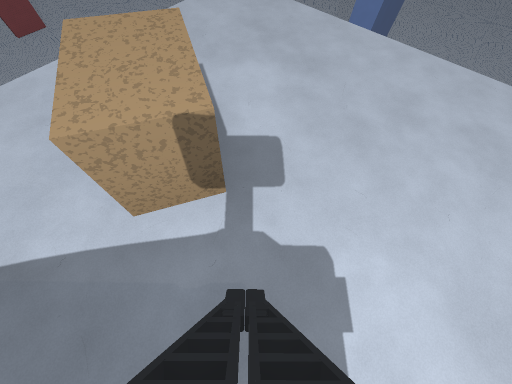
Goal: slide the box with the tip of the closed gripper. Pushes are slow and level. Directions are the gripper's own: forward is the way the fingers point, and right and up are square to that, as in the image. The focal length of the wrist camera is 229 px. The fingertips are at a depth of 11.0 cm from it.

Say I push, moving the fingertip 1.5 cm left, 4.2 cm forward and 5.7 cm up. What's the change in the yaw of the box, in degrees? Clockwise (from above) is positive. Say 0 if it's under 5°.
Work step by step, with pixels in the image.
The push goes from (245, 296) to (224, 171).
In the image, it goes mostly up.
The center of mass is at (155, 117). Projected to the push's height, it's at (168, 147).
The push's line passes right of the center of mass.
Pushing up, right of the center of mass, turns it counterclockwise.
Answer: -11
